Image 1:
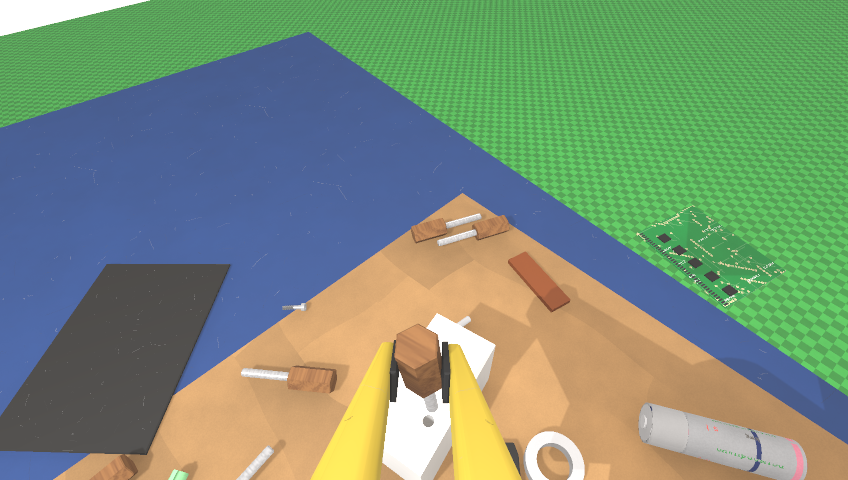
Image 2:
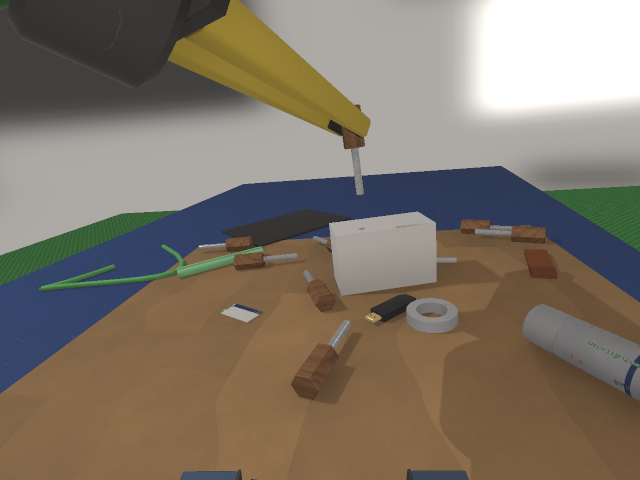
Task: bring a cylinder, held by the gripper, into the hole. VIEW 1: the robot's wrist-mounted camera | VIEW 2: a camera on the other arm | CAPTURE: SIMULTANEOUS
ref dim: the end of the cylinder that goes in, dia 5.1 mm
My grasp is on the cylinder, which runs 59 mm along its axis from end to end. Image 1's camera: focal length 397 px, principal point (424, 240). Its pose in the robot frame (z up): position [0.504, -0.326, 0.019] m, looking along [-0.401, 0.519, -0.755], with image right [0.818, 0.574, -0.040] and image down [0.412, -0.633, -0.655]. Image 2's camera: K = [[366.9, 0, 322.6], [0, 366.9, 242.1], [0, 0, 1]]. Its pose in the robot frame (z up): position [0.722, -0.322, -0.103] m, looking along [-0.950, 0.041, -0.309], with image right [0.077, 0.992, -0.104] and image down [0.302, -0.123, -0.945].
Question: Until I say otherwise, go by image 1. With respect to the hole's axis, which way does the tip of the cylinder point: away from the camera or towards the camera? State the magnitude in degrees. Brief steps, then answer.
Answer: If it were straight, the cylinder would be seen about 18° from end-on
It's seen about 18° from end-on
Its back end leans 18 - 18 = 0°
Answer: 0°

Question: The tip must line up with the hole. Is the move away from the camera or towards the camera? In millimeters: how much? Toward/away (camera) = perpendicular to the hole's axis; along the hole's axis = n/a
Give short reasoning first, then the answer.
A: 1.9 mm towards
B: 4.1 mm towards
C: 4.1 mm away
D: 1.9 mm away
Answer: Image 1: tip at (432, 406), hole at (428, 421)
Image 2: tip at (360, 194), hole at (362, 228)
Let g be the gap along the axis, d the offset away from image 1's camera, and s the offset to the right in image 1
s ≈ 2.3 mm
In image 1 it looks 5.3 mm out along the axis: 0.28 g + 0.96 d - 0.02 s = 5.3
In image 2 it looks 23.9 mm out along the axis: 0.96 g + 0.21 d - 0.19 s = 23.9
Solving: g = 25.8 mm, d = -1.9 mm
Answer: D

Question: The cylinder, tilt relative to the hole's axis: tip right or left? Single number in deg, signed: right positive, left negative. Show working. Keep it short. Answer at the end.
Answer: Tip at (432, 406)
50 mm back along its center line: (419, 356)
If it were straight, that would be at (428, 355)
The difference has a component of 9.4 px left
At about 3.06 px/mm, that's 9.4 / 3.06 = 3.1 mm
Its back end leans asin(3.1 / 50) = 4° that way, so its tip points right
Answer: 4

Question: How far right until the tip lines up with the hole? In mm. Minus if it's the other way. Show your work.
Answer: Tip at (432, 406), hole at (428, 421)
Gap along the axis ≈ 25.9 mm
Pushed straight in, it lands at (433, 425)
Its miss has a component of 4.8 px right
Scale that way ≈ 2.11 px/mm
Offset = 4.8 / 2.11 = 2.3 mm
Answer: -2.3
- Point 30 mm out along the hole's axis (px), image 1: (426, 398)
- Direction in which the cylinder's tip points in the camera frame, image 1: [0.10, 0.64, 0.76]
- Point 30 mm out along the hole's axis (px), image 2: (359, 188)
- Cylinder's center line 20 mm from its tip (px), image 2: (356, 165)
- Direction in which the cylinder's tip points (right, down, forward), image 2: [0.15, 0.95, 0.27]
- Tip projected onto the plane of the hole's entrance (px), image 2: (362, 229)
